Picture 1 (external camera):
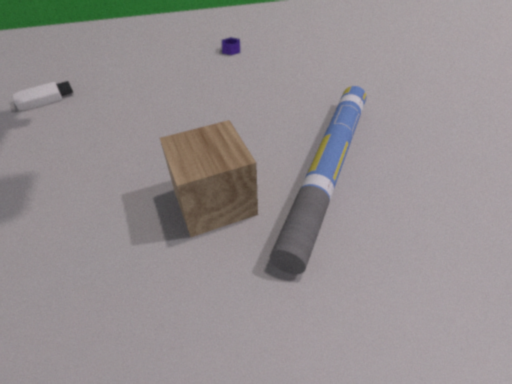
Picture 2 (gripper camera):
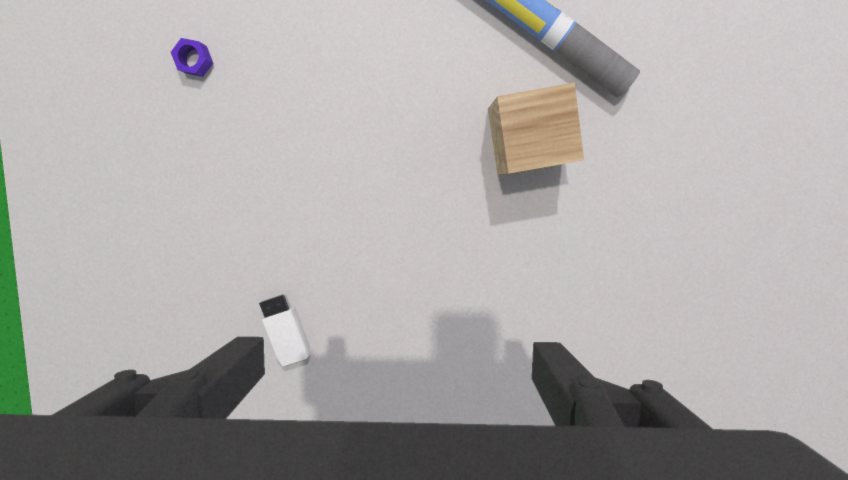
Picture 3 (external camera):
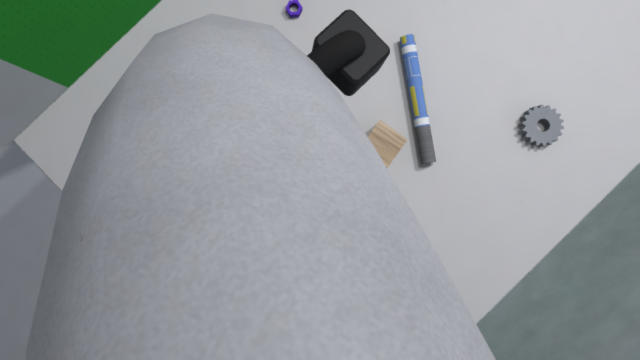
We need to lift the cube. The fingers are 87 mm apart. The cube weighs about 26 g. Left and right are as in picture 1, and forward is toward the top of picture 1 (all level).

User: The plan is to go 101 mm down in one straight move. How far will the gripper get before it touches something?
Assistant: All the way
